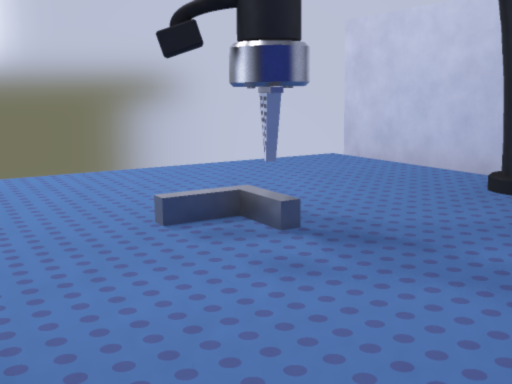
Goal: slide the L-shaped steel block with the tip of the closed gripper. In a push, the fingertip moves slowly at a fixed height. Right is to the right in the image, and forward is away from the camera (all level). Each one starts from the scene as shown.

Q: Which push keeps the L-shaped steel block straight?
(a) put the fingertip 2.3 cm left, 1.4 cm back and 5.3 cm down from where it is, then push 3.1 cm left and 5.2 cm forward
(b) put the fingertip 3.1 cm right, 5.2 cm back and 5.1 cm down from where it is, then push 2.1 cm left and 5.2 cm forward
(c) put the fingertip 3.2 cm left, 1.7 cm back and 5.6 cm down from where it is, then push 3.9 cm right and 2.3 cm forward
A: (a)

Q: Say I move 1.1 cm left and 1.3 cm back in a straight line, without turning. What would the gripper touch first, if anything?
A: Nothing

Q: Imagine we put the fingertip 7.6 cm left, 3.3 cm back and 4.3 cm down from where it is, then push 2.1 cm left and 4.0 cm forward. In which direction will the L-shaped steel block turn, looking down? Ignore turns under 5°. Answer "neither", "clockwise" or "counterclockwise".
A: clockwise
